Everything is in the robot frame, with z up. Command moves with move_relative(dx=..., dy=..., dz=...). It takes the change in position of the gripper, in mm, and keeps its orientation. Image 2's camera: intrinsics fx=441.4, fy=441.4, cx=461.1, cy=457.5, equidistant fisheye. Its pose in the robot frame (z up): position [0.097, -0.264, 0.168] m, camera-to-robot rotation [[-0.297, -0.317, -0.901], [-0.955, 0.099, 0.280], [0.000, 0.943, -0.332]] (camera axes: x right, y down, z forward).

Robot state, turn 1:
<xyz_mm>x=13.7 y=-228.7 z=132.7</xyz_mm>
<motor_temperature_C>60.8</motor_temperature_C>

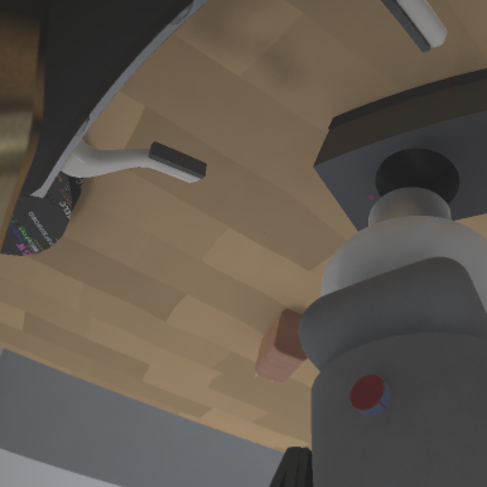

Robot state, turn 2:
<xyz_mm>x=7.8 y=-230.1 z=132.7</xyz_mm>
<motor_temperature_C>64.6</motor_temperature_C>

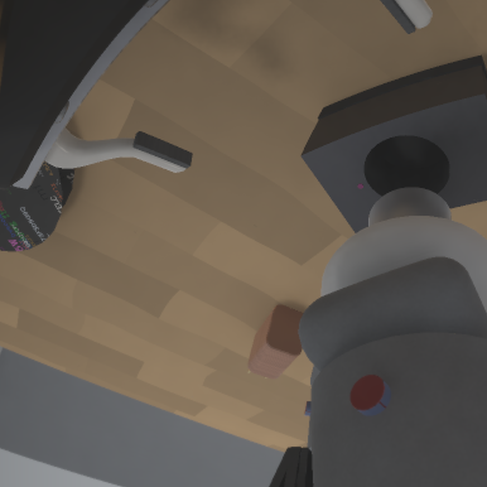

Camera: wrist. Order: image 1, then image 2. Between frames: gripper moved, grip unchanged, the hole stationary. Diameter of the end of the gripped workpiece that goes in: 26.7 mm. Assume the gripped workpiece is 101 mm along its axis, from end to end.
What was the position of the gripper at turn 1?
x=13.7 y=-228.7 z=132.7
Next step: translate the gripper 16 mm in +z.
move_relative(dx=0.0, dy=0.0, dz=16.0)
